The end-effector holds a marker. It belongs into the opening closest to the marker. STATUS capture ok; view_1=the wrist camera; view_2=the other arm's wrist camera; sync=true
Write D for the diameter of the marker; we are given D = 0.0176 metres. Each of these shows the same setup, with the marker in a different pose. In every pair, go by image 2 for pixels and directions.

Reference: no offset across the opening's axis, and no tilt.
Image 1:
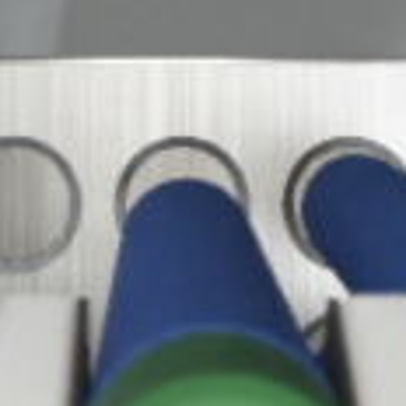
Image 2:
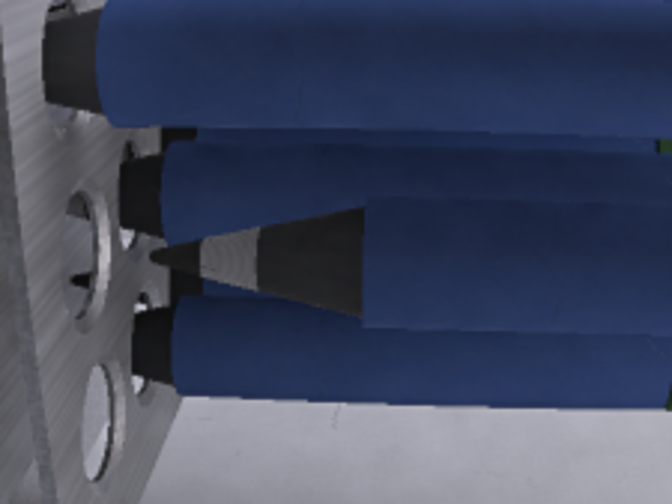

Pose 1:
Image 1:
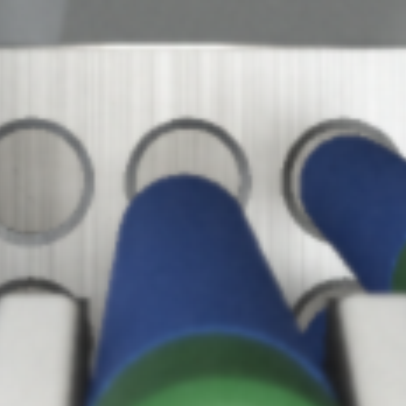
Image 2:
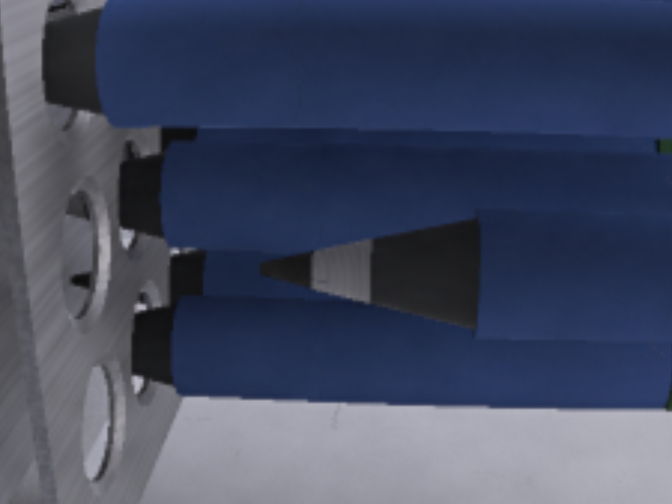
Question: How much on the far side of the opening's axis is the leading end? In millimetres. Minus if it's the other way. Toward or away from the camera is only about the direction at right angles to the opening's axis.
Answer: +1.6
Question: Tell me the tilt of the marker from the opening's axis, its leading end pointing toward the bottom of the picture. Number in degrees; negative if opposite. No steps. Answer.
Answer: 0
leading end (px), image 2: [260, 268]
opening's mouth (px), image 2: [87, 254]
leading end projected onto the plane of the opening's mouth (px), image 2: [90, 263]
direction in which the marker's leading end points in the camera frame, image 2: [-0.99, -0.02, 0.13]

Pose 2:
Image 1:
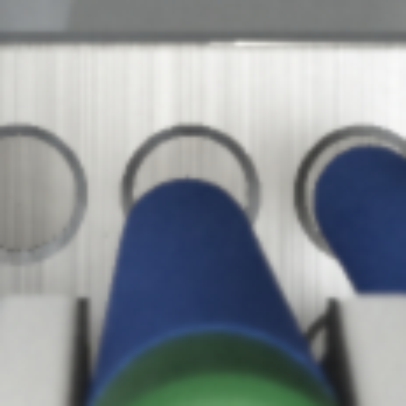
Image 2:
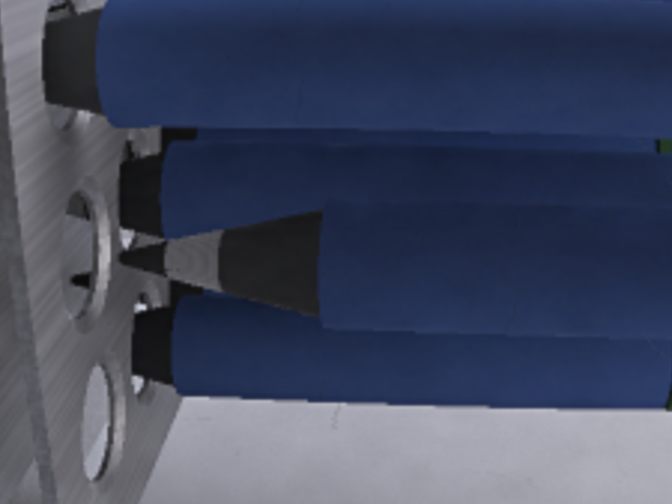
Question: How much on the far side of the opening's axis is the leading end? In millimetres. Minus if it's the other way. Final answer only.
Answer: +2.4
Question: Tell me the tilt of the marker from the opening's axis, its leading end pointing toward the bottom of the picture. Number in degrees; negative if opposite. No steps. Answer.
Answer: 0
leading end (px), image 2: [120, 257]
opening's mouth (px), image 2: [87, 254]
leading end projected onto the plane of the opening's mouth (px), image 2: [92, 257]
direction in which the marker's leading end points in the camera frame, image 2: [-0.98, -0.03, 0.18]
